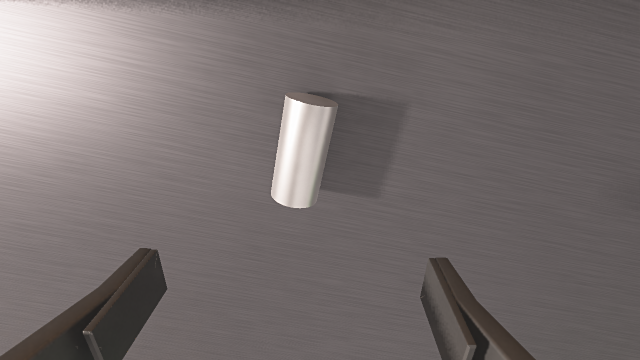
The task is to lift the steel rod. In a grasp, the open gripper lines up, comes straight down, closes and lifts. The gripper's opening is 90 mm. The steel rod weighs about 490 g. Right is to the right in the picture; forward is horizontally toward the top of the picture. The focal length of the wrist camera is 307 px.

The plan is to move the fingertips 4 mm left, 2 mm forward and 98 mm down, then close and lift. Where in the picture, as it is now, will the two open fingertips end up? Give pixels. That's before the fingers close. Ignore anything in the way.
(232, 160) and (374, 164)

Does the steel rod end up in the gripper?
No.

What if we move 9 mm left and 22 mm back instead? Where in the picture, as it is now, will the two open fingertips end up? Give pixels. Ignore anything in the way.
(153, 314) and (392, 323)
